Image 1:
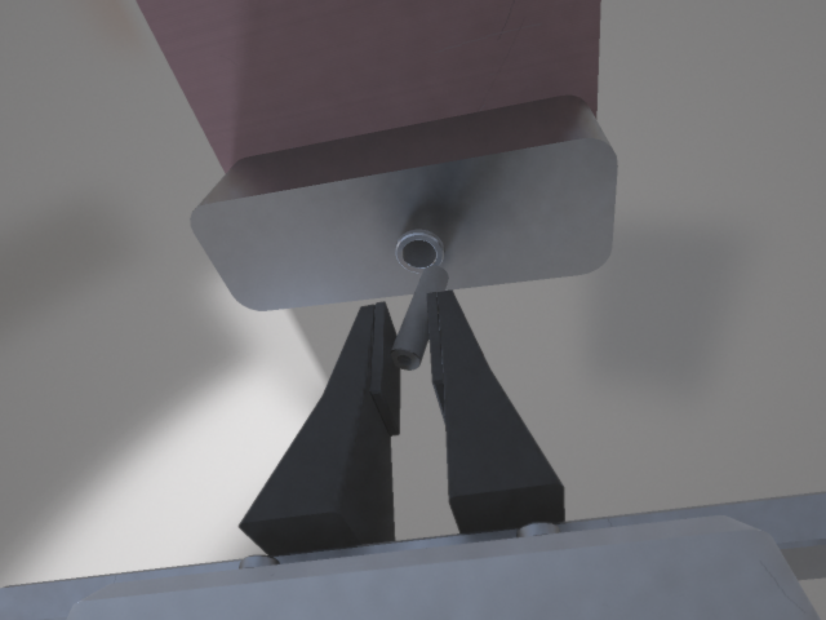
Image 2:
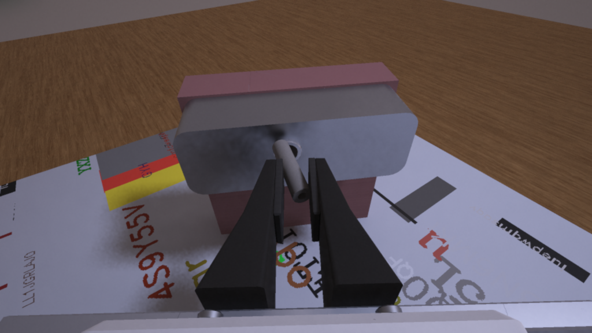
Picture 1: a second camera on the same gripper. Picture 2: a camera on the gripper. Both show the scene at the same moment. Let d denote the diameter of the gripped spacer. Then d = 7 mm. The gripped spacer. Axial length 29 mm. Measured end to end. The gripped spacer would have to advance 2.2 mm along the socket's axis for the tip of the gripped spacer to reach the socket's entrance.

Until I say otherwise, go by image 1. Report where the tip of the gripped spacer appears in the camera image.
(435, 276)
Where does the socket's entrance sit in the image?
(419, 254)
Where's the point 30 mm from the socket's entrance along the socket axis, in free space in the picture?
(407, 338)
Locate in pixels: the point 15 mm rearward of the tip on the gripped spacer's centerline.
(421, 315)
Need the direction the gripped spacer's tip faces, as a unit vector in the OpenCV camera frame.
[0.26, -0.67, 0.70]
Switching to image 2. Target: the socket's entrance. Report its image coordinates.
(287, 153)
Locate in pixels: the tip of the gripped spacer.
(280, 146)
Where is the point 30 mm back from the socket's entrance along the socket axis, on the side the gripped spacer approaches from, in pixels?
(297, 204)
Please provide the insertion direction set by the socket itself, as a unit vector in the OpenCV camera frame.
[-0.13, -0.65, 0.75]
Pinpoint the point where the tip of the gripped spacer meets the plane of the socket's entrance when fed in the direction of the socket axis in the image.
(279, 143)
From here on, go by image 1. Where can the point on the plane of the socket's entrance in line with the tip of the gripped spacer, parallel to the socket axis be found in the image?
(436, 270)
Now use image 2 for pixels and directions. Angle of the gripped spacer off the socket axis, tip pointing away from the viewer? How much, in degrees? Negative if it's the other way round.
-1
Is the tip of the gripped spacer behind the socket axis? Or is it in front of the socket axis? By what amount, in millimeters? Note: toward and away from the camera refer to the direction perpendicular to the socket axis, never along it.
In front, 6.0 mm
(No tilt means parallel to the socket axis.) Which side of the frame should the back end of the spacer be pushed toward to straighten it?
Left
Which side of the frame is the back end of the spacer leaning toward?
Right
